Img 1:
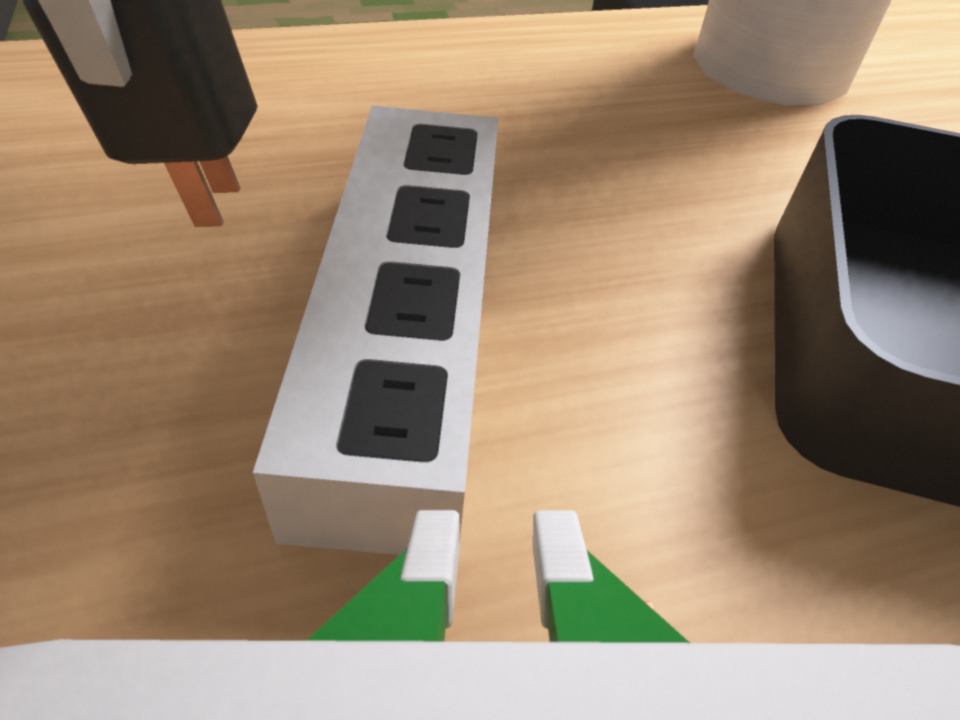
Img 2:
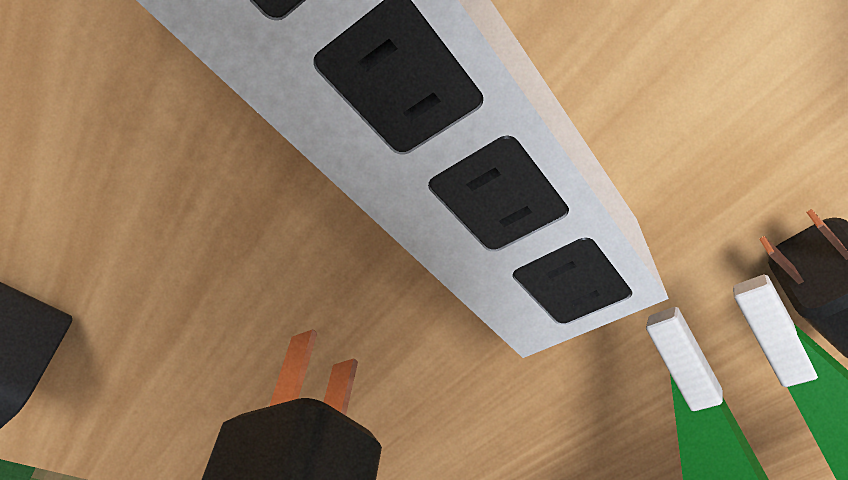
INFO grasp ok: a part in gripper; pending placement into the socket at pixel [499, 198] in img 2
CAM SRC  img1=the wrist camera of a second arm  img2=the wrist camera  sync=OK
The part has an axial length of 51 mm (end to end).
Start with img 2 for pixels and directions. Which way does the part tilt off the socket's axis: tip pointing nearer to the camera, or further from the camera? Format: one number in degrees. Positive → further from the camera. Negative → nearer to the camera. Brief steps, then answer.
Tip at (325, 348)
20 mm back along its center line: (301, 437)
If it were straight, that would be at (313, 434)
The difference has a component of 5.1 px further from the camera
At about 2.66 px/mm, that's 5.1 / 2.66 = 1.9 mm
Its back end leans asin(1.9 / 20) = 5° that way, so its tip points nearer to the camera
So: -5
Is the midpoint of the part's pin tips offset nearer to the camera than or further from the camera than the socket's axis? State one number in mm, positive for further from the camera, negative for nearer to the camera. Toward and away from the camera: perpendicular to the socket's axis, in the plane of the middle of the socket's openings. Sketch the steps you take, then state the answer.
Img 2: tip at (325, 348), socket at (499, 198)
Img 1: tip at (218, 208), socket at (414, 299)
Let g be the gap along the axis, d the offset away from img 2's camera, and s the offset to the right in img 2
s ≈ -36.4 mm
In img 2 it looks 25.9 mm out along the axis: 0.64 g + 0.75 d + 0.18 s = 25.9
In img 1 it looks 20.2 mm out along the axis: 0.72 g - 0.48 d - 0.5 s = 20.2
Solving: g = 20.2 mm, d = 26.1 mm
So: 26.1
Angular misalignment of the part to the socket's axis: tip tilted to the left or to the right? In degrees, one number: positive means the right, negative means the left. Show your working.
Tip at (325, 348)
20 mm back along its center line: (301, 437)
If it were straight, that would be at (313, 434)
The difference has a component of 13.2 px to the left
At about 5.24 px/mm, that's 13.2 / 5.24 = 2.5 mm
Its back end leans asin(2.5 / 20) = 7° that way, so its tip points to the right
So: 7
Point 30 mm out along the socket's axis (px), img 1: (414, 197)
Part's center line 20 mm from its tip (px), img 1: (183, 127)
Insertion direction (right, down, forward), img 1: [-0.07, 0.66, 0.75]
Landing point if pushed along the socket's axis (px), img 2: (336, 278)
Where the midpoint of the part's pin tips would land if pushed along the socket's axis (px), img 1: (236, 275)
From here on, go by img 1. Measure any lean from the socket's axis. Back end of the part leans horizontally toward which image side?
Left
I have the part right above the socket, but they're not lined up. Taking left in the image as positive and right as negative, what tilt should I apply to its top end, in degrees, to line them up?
-9°
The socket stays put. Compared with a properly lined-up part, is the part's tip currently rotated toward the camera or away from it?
The tip is rotated 3° toward the camera.
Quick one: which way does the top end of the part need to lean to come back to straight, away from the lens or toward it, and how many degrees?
Toward the lens, 3°
